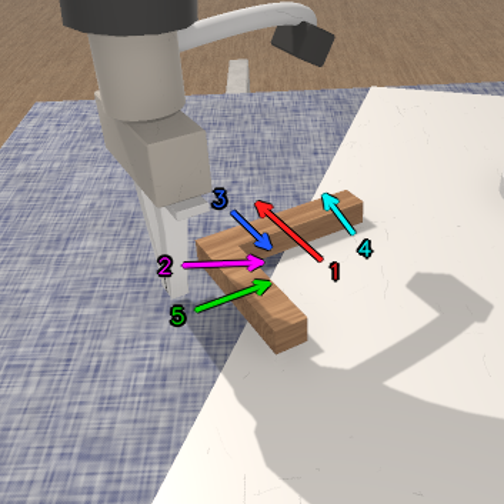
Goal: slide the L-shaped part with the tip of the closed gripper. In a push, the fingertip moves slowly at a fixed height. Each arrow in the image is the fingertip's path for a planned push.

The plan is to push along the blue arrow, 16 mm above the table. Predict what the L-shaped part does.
It slides along with almost no turn.
